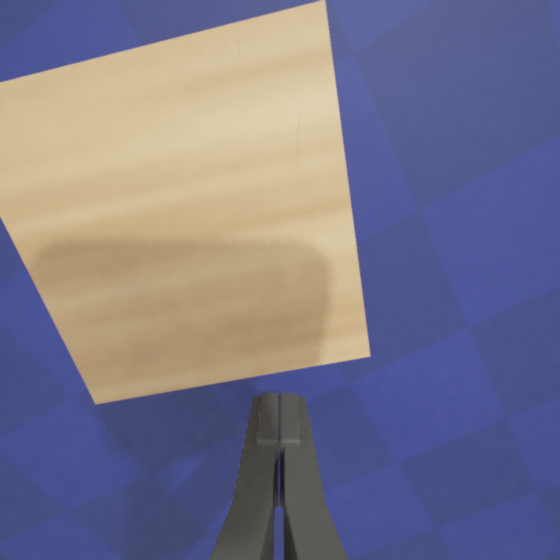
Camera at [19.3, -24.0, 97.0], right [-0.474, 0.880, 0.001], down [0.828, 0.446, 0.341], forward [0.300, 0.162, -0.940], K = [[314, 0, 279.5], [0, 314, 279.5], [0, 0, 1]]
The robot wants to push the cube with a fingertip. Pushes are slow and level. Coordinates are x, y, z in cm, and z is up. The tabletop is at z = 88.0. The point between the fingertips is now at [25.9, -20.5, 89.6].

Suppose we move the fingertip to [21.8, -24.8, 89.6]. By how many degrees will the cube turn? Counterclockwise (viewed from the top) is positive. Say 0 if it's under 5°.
-18

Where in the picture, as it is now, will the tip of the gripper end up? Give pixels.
[201, 244]

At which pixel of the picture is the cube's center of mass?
[217, 219]

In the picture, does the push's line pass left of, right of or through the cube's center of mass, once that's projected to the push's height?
Left of it
